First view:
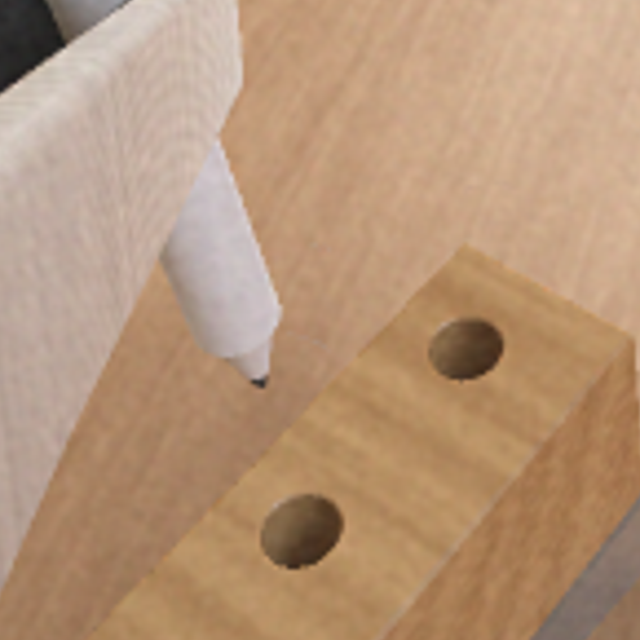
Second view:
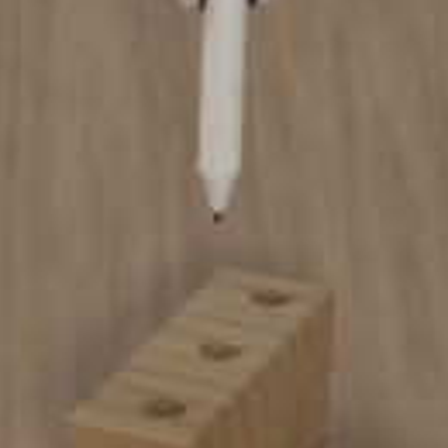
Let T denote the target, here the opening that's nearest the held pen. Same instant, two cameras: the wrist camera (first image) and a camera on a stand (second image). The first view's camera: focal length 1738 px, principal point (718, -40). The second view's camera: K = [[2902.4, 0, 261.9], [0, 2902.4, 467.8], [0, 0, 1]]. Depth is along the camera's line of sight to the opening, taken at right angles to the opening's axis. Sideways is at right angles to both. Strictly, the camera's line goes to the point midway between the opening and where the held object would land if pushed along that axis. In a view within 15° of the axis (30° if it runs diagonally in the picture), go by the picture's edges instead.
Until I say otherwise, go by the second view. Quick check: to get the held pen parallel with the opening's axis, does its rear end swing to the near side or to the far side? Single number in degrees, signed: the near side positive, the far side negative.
2
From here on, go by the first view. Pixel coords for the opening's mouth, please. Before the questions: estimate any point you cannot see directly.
(300, 529)
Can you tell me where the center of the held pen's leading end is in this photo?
(262, 385)
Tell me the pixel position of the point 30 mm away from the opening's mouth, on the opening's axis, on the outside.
(255, 395)
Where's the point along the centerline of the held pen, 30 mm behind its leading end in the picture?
(198, 226)
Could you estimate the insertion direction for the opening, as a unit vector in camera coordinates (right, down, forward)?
[0.01, 0.74, 0.67]
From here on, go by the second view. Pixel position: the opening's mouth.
(221, 349)
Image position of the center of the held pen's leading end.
(217, 223)
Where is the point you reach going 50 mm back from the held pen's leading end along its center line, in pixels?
(225, 18)
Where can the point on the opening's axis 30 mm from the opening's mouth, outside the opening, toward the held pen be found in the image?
(223, 235)
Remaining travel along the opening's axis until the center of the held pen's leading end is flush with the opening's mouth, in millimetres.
32.9 mm
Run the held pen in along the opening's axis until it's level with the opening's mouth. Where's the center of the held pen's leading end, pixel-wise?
(214, 348)
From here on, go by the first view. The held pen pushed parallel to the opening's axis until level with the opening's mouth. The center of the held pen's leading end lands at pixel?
(310, 533)
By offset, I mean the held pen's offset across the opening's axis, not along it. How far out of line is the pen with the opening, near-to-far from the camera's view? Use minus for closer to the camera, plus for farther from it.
-1.1 mm
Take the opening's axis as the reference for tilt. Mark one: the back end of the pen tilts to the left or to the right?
left
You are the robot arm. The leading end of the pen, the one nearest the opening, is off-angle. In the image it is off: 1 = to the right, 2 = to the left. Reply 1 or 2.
1
